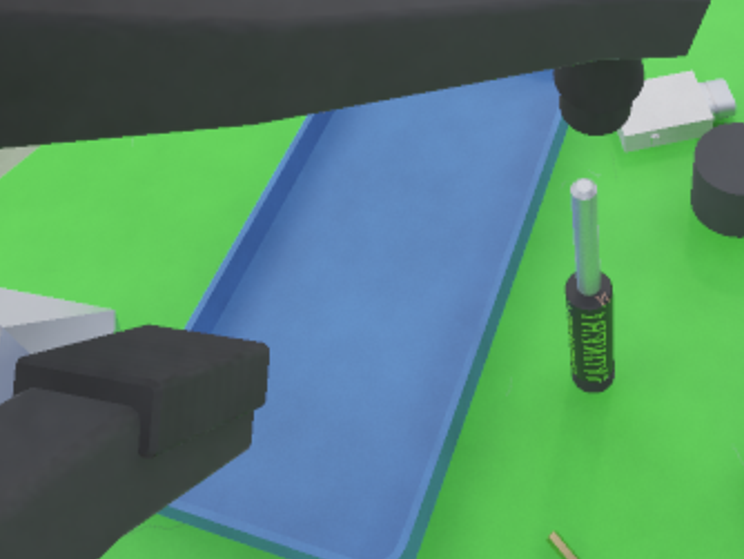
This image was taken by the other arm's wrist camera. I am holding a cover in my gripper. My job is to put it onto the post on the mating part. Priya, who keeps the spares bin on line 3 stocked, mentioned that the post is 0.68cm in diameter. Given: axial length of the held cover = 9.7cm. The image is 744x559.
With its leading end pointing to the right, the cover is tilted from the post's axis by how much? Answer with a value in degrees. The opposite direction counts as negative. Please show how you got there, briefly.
Leading end at (595, 105)
10 mm back along its center line: (597, 81)
If it were straight, that would be at (594, 75)
The difference has a component of 3.4 px to the right
At about 4.63 px/mm, that's 3.4 / 4.63 = 0.7 mm
Its top leans asin(0.7 / 10) = 4° that way, so its leading end points to the left
=> -4
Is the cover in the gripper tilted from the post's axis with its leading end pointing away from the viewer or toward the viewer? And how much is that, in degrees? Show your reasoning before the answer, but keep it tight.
If it were straight, the cover would be seen about 41° from end-on
It's seen about 32° from end-on
Its top leans 41 - 32 = 9° toward the viewer, so its leading end points away from the viewer
=> away, 9°
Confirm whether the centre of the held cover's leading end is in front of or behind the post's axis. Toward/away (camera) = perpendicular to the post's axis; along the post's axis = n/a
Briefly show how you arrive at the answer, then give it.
Leading end at (595, 105), post at (583, 185)
Gap along the axis ≈ 33.8 mm
Pushed straight on, it lands at (598, 194)
Its miss has a component of 9.0 px toward the viewer
Scale that way ≈ 3.23 px/mm
Offset = 9.0 / 3.23 = 2.8 mm
=> in front
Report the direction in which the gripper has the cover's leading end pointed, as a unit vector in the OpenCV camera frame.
[0.04, 0.54, 0.84]
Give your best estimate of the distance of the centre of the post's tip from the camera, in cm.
25.2 cm
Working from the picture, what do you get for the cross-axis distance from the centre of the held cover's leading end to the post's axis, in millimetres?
4.5 mm
